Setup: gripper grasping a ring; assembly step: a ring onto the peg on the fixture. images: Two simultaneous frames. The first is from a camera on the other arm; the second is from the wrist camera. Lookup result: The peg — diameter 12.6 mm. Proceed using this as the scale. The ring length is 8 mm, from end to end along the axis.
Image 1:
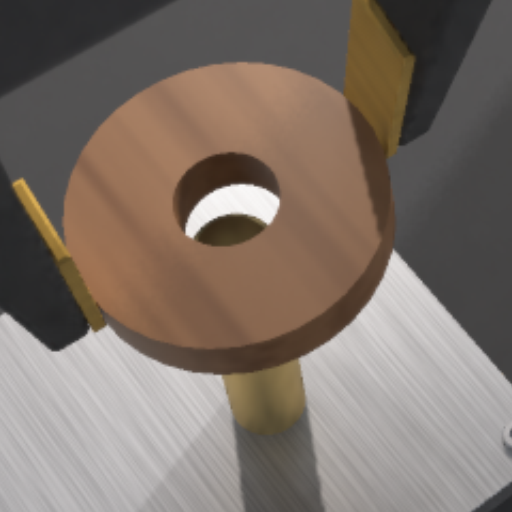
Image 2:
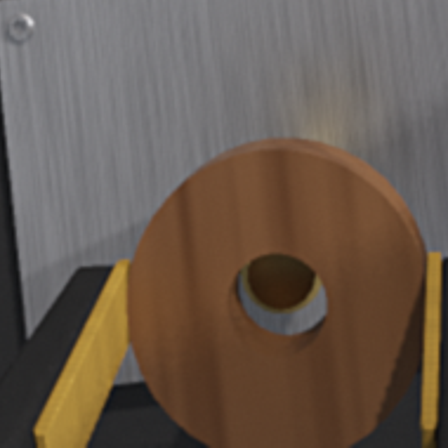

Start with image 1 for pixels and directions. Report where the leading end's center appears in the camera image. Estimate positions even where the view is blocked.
(237, 229)
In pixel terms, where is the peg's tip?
(233, 249)
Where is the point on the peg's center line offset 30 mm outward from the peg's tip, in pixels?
(205, 127)
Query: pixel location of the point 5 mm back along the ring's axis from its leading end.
(230, 211)
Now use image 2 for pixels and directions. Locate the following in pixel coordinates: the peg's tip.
(281, 274)
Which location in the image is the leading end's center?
(286, 285)
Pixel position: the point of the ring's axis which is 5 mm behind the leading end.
(280, 297)
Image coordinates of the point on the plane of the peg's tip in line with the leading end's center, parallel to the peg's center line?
(289, 274)
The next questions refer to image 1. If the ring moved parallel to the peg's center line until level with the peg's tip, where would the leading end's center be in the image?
(240, 245)
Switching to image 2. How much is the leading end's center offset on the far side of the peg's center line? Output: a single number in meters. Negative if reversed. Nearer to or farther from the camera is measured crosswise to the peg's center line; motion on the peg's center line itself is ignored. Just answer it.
-0.0004
